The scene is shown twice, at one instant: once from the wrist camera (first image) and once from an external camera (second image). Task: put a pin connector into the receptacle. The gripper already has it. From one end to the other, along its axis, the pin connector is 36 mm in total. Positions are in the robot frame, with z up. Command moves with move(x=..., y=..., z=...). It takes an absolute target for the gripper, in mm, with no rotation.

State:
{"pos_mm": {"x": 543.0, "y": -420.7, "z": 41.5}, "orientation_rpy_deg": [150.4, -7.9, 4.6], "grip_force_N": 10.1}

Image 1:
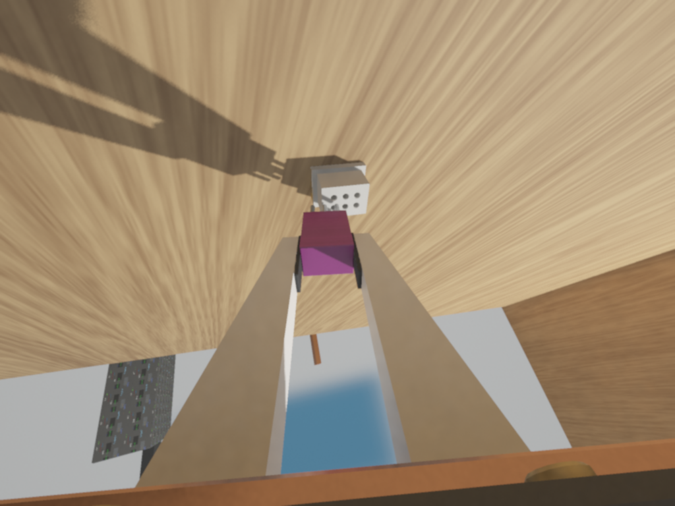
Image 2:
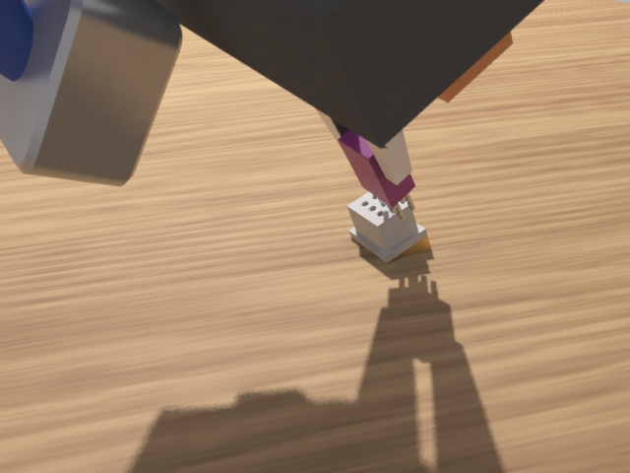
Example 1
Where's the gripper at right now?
{"x": 543.0, "y": -420.7, "z": 41.5}
